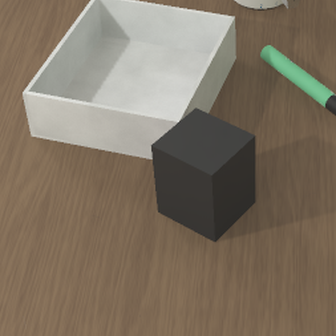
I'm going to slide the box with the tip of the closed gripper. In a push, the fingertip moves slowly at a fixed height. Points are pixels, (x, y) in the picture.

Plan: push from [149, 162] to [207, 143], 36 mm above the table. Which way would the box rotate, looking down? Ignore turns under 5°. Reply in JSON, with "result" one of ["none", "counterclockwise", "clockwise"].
{"result": "clockwise"}
